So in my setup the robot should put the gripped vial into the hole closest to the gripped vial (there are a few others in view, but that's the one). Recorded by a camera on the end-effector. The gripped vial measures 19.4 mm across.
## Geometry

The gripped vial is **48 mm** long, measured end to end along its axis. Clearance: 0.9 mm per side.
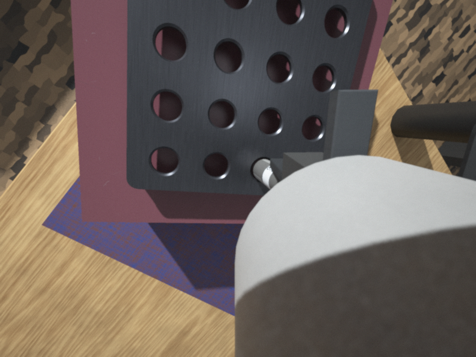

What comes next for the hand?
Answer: Shift the gripped vial 0.6 mm toward the bottom of the picture. Then slide it straight in.
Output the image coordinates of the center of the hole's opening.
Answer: (262, 169)
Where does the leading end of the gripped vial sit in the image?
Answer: (263, 169)
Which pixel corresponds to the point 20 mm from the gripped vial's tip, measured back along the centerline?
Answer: (272, 175)
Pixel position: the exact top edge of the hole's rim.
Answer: (263, 158)
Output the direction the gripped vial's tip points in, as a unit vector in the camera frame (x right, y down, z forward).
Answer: [-0.23, -0.27, 0.94]
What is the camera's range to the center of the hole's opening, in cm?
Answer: 18.5 cm
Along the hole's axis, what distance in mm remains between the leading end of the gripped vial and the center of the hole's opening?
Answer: 1.2 mm
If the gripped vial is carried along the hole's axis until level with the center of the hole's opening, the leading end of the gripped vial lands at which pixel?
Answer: (262, 169)
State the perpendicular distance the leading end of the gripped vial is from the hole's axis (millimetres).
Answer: 0.7 mm
